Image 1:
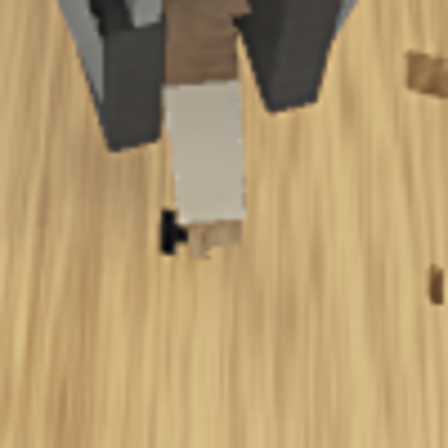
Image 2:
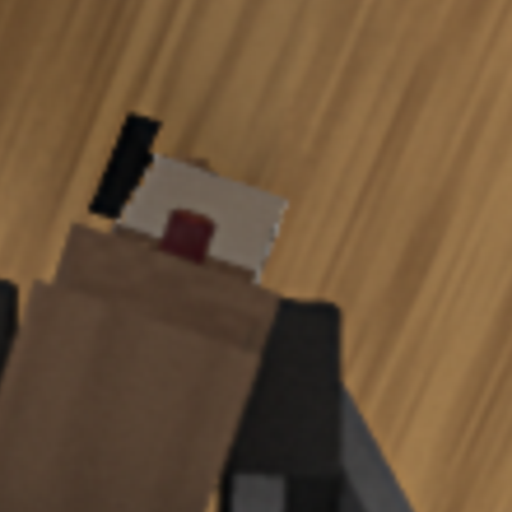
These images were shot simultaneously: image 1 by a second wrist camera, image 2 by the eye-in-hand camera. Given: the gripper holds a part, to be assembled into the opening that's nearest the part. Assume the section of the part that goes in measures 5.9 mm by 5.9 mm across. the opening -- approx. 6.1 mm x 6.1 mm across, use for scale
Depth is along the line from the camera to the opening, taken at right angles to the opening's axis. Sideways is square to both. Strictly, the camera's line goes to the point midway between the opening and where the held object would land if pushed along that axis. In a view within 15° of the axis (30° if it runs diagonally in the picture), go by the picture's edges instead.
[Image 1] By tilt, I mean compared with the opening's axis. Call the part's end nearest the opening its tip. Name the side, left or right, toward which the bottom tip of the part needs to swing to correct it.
left

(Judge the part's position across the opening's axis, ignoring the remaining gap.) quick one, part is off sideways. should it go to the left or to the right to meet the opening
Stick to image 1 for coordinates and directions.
to the left

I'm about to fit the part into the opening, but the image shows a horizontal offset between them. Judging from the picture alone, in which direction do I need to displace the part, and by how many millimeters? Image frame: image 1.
Left, 3 mm.

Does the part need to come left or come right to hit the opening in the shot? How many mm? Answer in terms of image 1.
Left, 3 mm
